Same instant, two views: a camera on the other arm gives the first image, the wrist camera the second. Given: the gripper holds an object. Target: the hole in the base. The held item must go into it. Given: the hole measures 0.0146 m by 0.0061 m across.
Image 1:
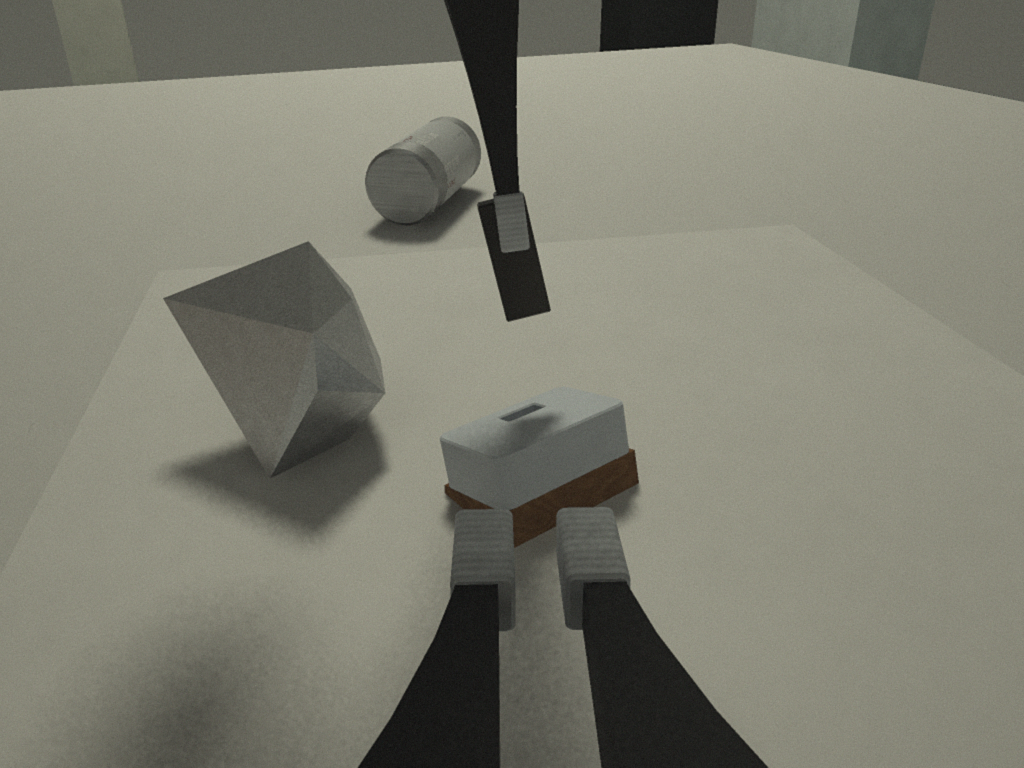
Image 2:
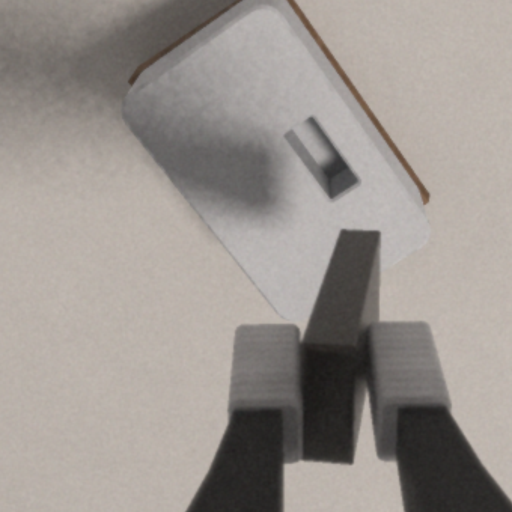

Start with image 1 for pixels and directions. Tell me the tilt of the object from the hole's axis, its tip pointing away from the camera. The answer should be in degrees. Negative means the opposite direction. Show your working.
Tip at [528, 314]
20 mm back along its center line: [513, 255]
If it were straight, that would be at [518, 251]
The difference has a component of 1.5 px closer to the camera
At about 0.49 px/mm, that's 1.5 / 0.49 = 3.1 mm
Its tail end leans asin(3.1 / 20) = 9° that way, so its tip points farther from the camera
So: 9
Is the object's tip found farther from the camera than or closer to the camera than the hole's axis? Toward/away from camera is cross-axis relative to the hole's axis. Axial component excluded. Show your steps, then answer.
Image 1: tip at [528, 314], hole at [521, 411]
Image 2: tip at [360, 275], hole at [321, 159]
Let g be the gap along the axis, d the offset away from image 1's camera, and s the offset to the right in image 1
s ≈ 7.2 mm
In image 1 it looks 30.1 mm out along the axis: 0.94 g + 0.33 d = 30.1
In image 2 it looks 4.8 mm across the axis (right is positive): 1.0 d - 0.05 s = 4.8
Solving: g = 30.2 mm, d = 5.2 mm
So: Farther
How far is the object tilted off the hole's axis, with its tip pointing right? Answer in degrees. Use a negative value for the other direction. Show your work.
Tip at [528, 314]
20 mm back along its center line: [513, 255]
If it were straight, that would be at [518, 251]
The difference has a component of 4.9 px left
At about 3.25 px/mm, that's 4.9 / 3.25 = 1.5 mm
Its tail end leans asin(1.5 / 20) = 4° that way, so its tip points right
So: 4
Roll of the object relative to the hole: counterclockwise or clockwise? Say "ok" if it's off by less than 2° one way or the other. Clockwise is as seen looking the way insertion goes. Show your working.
Across its tip, its midline runs from [507, 319] to [549, 309]
Matched to the hole, that would run from [512, 322] to [544, 305]
So it's rolled about 34° clockwise
So: Clockwise
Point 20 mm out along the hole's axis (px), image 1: [511, 352]
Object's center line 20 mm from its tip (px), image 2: [345, 335]
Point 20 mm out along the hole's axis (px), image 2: [323, 202]
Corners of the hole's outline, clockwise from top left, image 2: [282, 135], [311, 116], [359, 182], [330, 200]
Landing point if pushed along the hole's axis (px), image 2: [350, 198]
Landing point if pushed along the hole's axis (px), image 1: [542, 403]
